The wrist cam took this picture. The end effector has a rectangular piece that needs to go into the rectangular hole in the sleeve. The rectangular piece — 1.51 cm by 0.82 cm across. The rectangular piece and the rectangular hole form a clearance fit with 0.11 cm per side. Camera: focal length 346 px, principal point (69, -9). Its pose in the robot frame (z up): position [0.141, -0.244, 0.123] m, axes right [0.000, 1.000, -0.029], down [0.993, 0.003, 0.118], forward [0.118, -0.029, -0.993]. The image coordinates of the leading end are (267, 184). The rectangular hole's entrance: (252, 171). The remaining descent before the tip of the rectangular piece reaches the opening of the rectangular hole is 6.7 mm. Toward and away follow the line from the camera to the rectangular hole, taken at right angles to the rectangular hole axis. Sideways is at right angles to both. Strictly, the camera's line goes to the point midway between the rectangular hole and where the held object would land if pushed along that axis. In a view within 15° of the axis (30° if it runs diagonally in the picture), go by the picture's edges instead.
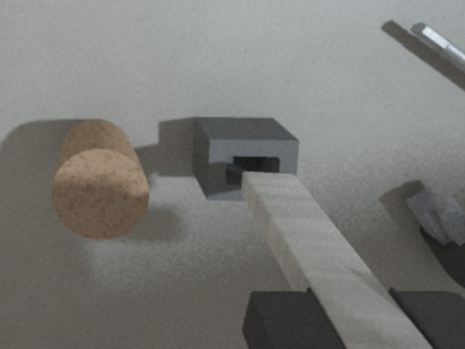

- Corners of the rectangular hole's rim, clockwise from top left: (226, 155), (280, 156), (278, 186), (225, 185)
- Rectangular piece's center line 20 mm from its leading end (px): (304, 241)
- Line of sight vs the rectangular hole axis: 40°
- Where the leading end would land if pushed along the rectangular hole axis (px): (256, 171)
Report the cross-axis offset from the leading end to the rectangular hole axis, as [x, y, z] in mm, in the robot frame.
[0.0, -1.3, 0.0]
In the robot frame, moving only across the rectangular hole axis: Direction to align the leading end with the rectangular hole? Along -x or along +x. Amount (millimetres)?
0.0 mm
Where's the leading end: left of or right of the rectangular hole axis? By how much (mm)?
1.0 mm right
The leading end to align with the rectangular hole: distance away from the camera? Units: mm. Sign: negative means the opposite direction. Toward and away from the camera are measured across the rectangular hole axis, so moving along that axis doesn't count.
-0.8
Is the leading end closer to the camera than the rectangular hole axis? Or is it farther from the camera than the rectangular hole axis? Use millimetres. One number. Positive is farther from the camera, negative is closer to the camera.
0.8
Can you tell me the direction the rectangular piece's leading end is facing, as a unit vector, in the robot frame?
[-0.05, 0.06, -1.00]
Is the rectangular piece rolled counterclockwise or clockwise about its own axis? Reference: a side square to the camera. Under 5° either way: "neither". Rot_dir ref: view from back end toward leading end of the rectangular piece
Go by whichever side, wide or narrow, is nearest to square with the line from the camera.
Clockwise
